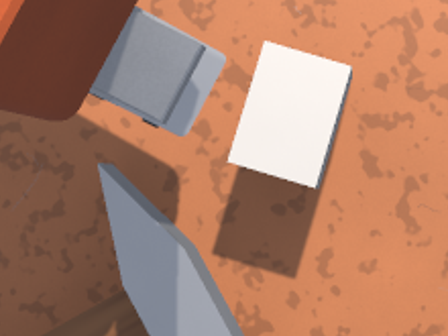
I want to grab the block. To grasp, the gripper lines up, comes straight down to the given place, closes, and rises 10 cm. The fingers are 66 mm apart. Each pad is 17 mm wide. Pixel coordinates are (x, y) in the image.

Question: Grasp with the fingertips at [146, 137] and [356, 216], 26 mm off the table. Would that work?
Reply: Yes
